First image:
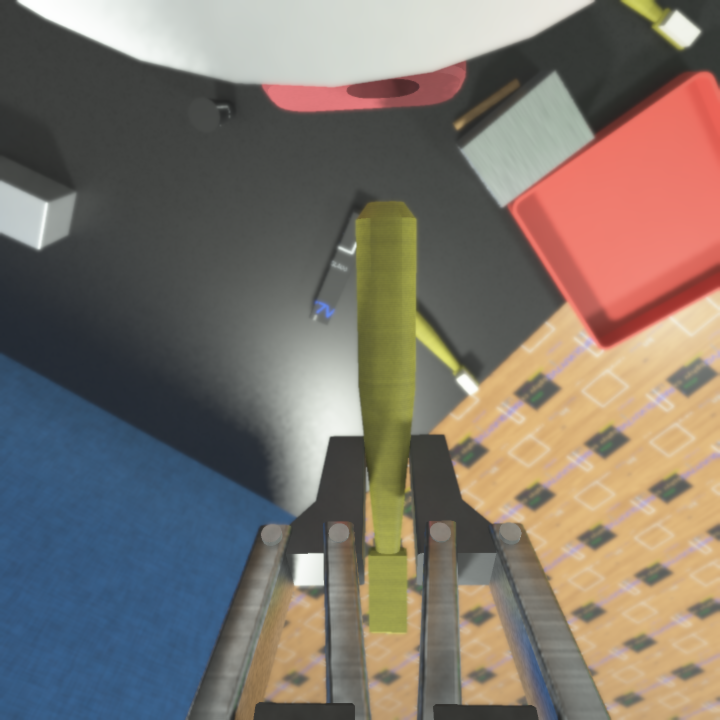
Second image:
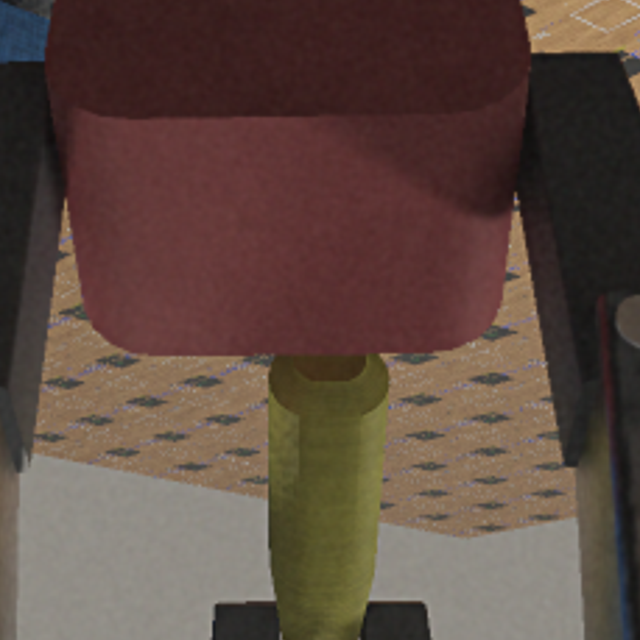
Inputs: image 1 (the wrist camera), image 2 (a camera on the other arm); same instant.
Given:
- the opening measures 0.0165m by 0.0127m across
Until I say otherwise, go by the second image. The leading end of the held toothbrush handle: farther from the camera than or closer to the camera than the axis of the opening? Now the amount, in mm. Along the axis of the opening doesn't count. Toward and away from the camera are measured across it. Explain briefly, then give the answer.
The second image: leading end at [329, 357], opening at [331, 281]
The first image: leading end at [385, 203], opening at [382, 89]
Let g be the gap along the axis, d the offset away from the second image's camera, and s the offset to the right in the second image
s ≈ -0.2 mm
In the second image it looks 9.0 mm out along the axis: 0.61 g - 0.79 d = 9.0
In the first image it looks 24.9 mm out along the axis: 0.96 g + 0.29 d - 0.01 s = 24.9
Solving: g = 23.8 mm, d = 7.0 mm
Final answer: farther, 7.0 mm

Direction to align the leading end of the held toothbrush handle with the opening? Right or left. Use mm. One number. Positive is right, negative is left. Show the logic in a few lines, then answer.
Leading end at [329, 357], opening at [331, 281]
Gap along the axis ≈ 23.9 mm
Pushed straight in, it lands at [330, 230]
Its miss has a component of 1.8 px left
Scale that way ≈ 9.02 px/mm
Offset = 1.8 / 9.02 = 0.2 mm
Final answer: 0.2

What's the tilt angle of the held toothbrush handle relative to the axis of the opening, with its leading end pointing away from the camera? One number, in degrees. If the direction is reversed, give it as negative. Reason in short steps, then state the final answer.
Leading end at [329, 357]
50 mm back along its center line: [322, 572]
If it were straight, that would be at [328, 565]
The difference has a component of 7.5 px closer to the camera
At about 6.86 px/mm, that's 7.5 / 6.86 = 1.1 mm
Its tail end leans asin(1.1 / 50) = 1° that way, so its leading end points farther from the camera
Final answer: 1
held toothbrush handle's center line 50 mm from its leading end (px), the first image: [386, 398]
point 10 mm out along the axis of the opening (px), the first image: [384, 136]
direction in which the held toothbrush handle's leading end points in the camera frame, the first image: [-0.02, -0.98, -0.18]
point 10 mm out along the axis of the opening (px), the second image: [331, 337]
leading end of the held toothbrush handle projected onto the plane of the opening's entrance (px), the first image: [383, 98]

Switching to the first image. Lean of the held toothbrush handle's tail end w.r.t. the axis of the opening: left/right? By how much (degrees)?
left, 1°
